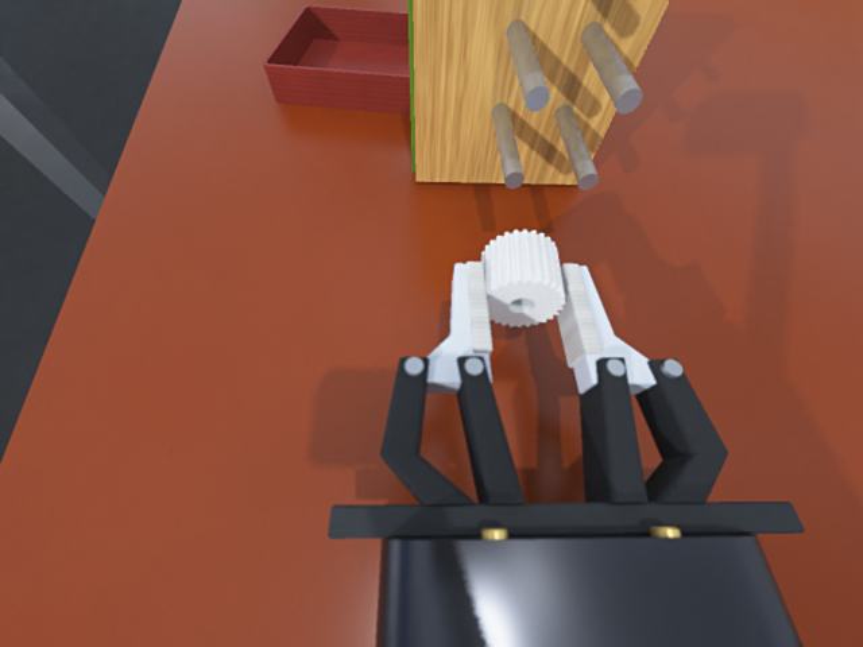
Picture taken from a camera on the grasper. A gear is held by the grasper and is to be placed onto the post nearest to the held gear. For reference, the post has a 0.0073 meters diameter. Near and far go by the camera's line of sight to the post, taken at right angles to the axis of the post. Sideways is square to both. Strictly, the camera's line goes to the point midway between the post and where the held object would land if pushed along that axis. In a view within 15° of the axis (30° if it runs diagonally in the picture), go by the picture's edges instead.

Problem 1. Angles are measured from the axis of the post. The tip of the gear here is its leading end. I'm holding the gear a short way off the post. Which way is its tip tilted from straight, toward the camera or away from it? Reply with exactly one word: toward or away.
away
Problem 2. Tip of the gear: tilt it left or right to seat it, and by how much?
Left by 4°
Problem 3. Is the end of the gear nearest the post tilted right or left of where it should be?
right
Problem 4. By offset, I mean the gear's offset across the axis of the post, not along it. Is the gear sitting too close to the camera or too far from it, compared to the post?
Too far
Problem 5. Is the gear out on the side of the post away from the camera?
Yes
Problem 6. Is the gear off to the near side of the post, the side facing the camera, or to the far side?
far
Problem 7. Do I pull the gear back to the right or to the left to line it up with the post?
right
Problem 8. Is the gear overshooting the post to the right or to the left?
left
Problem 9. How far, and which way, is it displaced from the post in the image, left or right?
3.6 mm left
